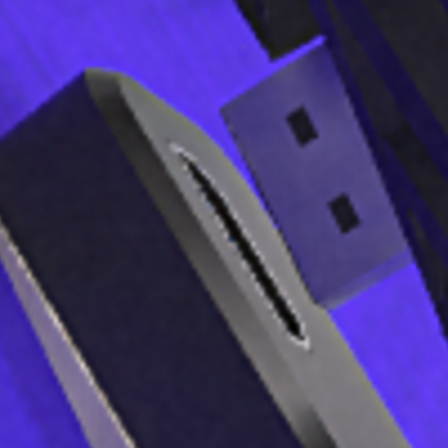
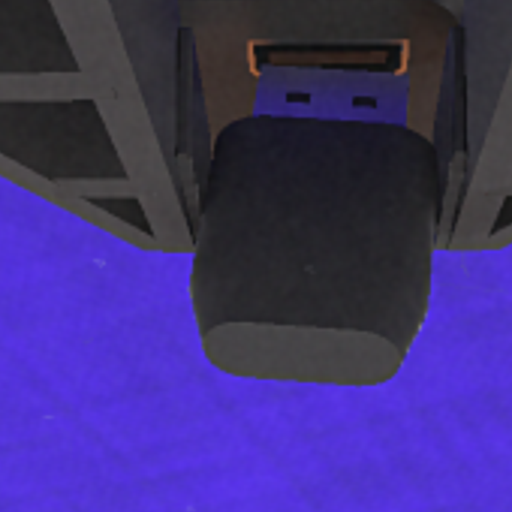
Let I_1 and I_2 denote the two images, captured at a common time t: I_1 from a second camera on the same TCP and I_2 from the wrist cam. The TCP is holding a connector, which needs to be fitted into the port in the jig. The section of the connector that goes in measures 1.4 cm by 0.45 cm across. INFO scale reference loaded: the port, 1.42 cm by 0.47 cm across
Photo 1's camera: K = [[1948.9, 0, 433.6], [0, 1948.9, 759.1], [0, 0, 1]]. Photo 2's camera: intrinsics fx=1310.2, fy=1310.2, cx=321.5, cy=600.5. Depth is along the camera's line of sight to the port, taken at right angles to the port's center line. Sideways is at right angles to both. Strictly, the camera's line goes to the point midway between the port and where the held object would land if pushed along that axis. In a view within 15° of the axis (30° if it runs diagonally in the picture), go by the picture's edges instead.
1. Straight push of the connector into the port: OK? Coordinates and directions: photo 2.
Not yet. Tilt the connector's tail end 6 deg right, pivoting on its tip. Move the connector 0.7 mm left. Then slide it straight in.
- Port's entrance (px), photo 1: [245, 250]
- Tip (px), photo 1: [277, 215]
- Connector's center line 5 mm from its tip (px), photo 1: [344, 173]
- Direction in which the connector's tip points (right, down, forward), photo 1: [-0.86, 0.44, 0.26]
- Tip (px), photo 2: [335, 87]
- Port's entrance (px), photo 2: [328, 63]
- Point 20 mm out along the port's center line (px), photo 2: [329, 219]
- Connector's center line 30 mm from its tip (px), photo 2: [303, 335]
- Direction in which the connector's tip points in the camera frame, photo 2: [0.09, -0.88, 0.46]
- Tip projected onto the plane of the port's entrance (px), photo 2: [335, 66]
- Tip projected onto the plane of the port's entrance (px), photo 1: [241, 242]
